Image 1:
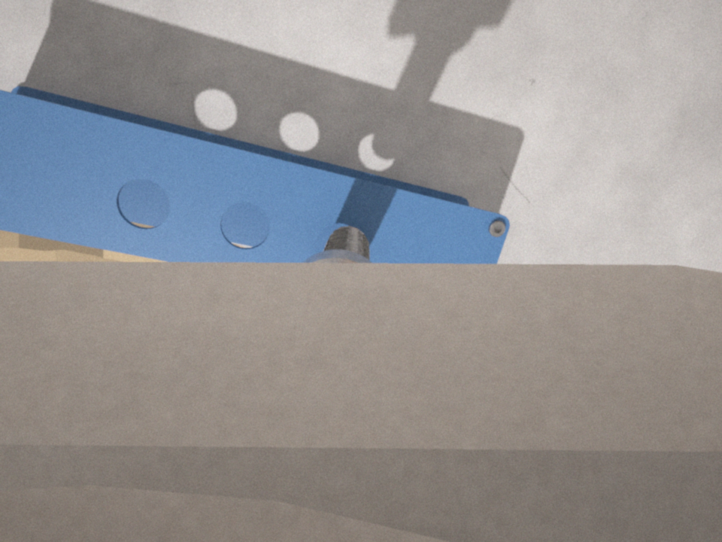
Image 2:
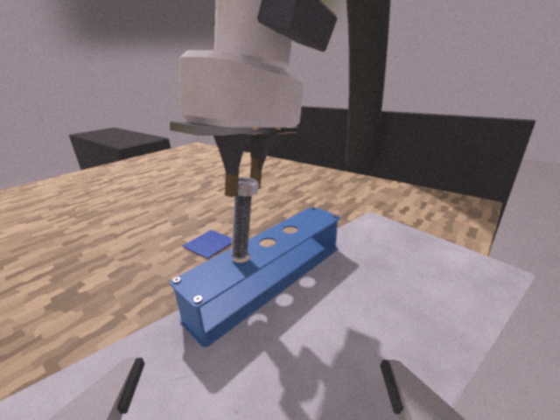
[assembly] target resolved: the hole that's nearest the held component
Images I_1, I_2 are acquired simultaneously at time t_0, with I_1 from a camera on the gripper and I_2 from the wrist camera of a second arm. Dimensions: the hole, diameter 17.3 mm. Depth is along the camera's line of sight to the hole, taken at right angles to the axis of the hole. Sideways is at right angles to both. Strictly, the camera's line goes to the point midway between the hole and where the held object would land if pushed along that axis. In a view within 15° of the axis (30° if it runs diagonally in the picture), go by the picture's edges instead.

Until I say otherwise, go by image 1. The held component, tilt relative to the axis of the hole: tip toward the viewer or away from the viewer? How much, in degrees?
away, 7°
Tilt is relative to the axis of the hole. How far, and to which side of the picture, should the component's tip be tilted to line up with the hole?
8° to the left
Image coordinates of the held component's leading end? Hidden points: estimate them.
(347, 246)
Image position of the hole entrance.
(338, 245)
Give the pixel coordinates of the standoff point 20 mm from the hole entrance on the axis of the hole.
(345, 261)
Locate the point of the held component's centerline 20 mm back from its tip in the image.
(345, 259)
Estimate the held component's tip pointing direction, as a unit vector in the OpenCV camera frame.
[0.01, -0.26, 0.96]
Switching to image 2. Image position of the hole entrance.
(241, 256)
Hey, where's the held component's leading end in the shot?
(239, 255)
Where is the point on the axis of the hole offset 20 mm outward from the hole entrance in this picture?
(239, 238)
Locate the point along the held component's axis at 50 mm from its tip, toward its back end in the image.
(242, 204)
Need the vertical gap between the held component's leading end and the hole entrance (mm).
4 mm
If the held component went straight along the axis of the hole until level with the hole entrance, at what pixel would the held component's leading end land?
(239, 258)
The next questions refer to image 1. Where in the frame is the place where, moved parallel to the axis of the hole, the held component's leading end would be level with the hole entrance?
(346, 244)
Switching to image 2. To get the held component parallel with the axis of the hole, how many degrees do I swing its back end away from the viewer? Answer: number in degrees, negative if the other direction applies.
-6
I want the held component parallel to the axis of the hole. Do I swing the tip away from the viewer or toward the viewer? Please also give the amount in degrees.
away, 6°
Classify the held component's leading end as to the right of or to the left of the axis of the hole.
left
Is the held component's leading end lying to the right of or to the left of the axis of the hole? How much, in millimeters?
left, 2 mm
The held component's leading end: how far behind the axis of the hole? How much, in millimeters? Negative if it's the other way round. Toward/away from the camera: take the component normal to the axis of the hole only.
-3
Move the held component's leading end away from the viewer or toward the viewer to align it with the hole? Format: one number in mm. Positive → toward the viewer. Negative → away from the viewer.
-3
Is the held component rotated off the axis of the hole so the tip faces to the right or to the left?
left
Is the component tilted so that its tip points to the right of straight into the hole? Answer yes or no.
no
